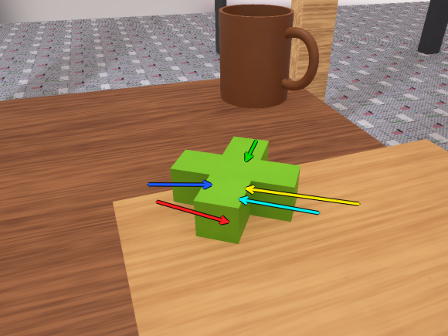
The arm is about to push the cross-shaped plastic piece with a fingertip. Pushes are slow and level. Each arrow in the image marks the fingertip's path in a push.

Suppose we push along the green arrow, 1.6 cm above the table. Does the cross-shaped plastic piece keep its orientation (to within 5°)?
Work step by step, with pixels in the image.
The push goes from [256, 141] to [246, 160].
In the image, it goes mostly down.
The center of mass is at [235, 184].
The push's line passes through the center of mass.
Pushing down, through the center of mass, slides it with almost no turn.
Answer: Yes
